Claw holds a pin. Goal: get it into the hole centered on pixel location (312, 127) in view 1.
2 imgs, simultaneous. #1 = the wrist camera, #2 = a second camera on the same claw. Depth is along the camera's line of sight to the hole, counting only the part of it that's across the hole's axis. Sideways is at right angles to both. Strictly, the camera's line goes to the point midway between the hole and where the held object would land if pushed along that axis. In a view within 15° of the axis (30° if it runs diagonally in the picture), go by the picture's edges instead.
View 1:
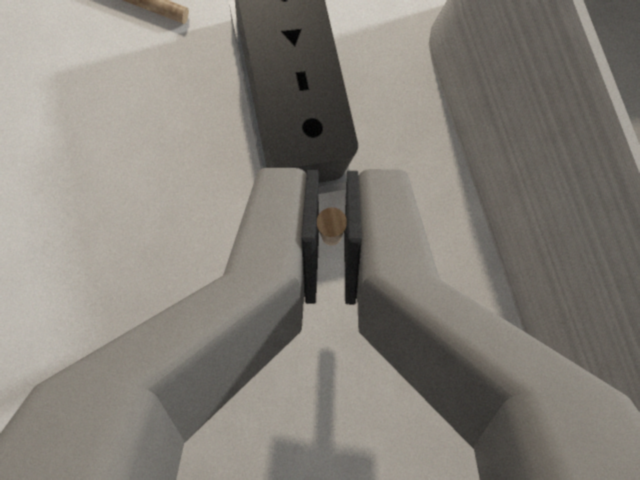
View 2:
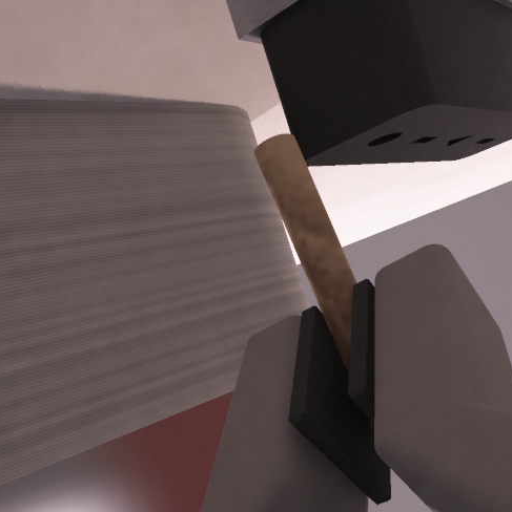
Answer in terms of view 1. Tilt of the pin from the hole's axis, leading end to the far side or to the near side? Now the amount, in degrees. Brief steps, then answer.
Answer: If it were straight, the pin would be seen about 13° from end-on
It's seen about 4° from end-on
Its rear end leans 13 - 4 = 9° to the near side, so its leading end points to the far side
=> Far side, 9°
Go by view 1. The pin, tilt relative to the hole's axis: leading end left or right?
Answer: Right
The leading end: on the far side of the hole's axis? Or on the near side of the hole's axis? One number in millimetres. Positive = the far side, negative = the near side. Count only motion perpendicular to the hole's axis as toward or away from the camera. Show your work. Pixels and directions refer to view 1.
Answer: View 1: leading end at (331, 235), hole at (312, 127)
View 2: leading end at (274, 145), hole at (384, 139)
Let g be the gap along the axis, d the offset away from view 1's camera, and s the offset to the right in view 1
s ≈ 16.2 mm
In view 1 it looks -24.2 mm out along the axis: 0.42 g + 0.9 d - 0.15 s = -24.2
In view 2 it looks -3.4 mm out along the axis: 0.98 g + 0.18 d - 0.02 s = -3.4
Solving: g = 1.4 mm, d = -24.9 mm
=> -24.9
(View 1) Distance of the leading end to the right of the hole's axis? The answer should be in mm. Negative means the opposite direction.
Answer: 16.2
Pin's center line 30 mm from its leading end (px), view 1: (331, 225)
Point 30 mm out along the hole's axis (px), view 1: (329, 66)
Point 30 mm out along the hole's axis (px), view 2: (439, 325)
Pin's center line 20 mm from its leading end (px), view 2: (340, 299)
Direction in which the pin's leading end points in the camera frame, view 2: [-0.39, -0.92, 0.01]
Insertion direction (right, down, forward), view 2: [-0.30, -0.94, -0.15]
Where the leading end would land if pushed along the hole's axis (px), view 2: (270, 132)
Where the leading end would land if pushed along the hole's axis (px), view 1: (330, 236)
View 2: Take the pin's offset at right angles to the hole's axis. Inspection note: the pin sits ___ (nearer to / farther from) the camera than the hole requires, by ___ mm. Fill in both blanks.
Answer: Nearer to, 26.1 mm
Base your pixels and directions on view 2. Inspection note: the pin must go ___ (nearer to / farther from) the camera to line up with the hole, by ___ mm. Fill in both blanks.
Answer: Farther from, 26.1 mm
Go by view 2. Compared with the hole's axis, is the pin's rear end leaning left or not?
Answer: No
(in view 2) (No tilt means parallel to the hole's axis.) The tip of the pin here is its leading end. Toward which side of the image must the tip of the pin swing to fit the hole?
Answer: Right
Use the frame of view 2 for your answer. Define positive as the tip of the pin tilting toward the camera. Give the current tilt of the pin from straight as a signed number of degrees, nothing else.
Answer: -9
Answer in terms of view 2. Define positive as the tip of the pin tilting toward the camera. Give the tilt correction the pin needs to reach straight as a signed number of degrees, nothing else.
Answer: 9
